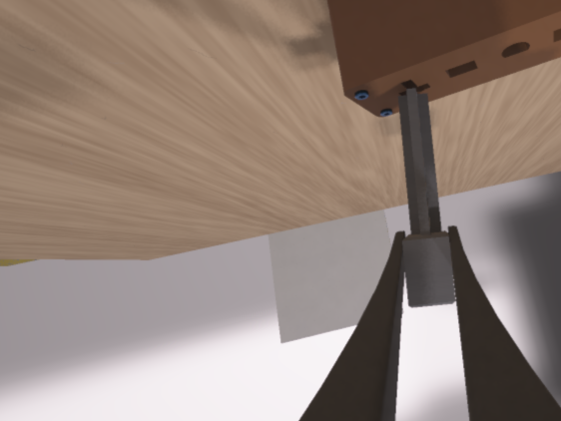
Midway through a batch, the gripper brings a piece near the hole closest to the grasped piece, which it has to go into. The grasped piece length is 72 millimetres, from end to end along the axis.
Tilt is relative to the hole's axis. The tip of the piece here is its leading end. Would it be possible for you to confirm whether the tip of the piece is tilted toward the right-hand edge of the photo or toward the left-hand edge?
It is tilted toward the right-hand edge.
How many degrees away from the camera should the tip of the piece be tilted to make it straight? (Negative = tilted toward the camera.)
7°
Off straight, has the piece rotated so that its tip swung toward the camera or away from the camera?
Toward the camera
